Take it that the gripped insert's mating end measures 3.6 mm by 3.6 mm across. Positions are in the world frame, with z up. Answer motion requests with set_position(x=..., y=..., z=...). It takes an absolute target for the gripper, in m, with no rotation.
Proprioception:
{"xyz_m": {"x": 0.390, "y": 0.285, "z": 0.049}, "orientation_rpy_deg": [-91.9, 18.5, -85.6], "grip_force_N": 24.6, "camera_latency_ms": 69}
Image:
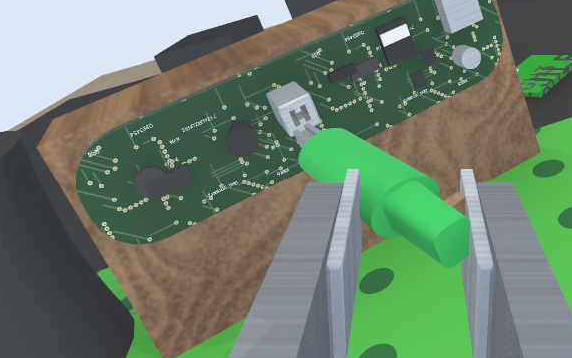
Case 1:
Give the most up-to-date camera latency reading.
69 ms
